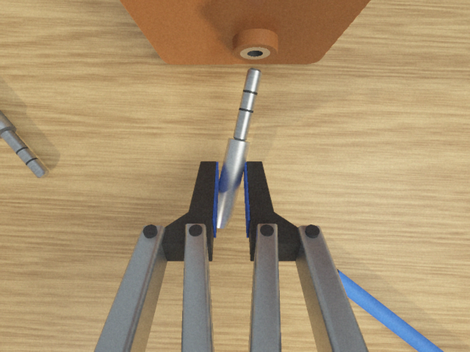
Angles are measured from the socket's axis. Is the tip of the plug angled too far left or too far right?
Too far right
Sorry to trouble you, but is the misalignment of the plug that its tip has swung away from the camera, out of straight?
No
